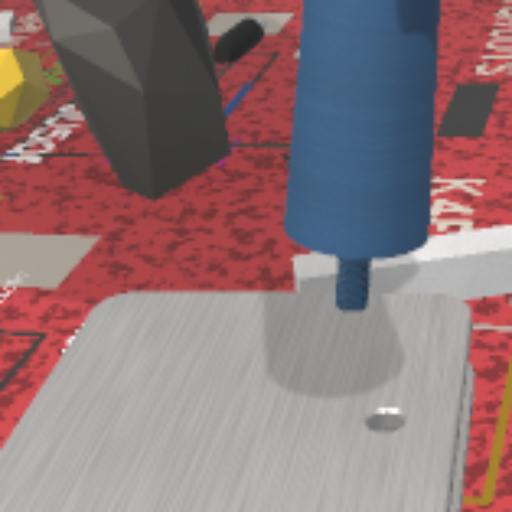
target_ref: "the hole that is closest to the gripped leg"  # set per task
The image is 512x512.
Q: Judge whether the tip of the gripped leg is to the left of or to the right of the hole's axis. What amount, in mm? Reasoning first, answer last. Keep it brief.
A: Leading end at (351, 305), hole at (385, 420)
Gap along the axis ≈ 21.1 mm
Pushed straight in, it lands at (360, 404)
Its miss has a component of 24.0 px to the left
Scale that way ≈ 5.46 px/mm
Offset = 24.0 / 5.46 = 4.4 mm
Answer: Left, 4.4 mm
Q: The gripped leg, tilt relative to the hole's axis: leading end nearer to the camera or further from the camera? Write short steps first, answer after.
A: If it were straight, the gripped leg would be seen about 60° from end-on
It's seen about 63° from end-on
Its top leans 63 - 60 = 3° further from the camera, so its leading end points nearer to the camera
Answer: Nearer
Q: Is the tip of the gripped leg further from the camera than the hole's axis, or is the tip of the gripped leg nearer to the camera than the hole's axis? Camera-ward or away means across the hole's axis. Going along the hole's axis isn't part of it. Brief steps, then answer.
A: Leading end at (351, 305), hole at (385, 420)
Gap along the axis ≈ 21.1 mm
Pushed straight in, it lands at (360, 404)
Its miss has a component of 18.2 px further from the camera
Scale that way ≈ 3.12 px/mm
Offset = 18.2 / 3.12 = 5.8 mm
Answer: Further
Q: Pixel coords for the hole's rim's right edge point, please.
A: (404, 418)
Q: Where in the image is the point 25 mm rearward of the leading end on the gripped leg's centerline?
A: (360, 174)
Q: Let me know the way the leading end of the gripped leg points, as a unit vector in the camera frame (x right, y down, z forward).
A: [-0.07, 0.92, 0.40]
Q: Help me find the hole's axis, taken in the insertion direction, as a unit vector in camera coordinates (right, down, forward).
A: [0.07, 0.90, 0.44]
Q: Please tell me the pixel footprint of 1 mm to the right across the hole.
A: 5.5
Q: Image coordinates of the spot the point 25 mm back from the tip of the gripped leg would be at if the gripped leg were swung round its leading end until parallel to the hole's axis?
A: (340, 176)
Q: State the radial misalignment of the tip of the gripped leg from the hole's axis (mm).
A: 7.3 mm
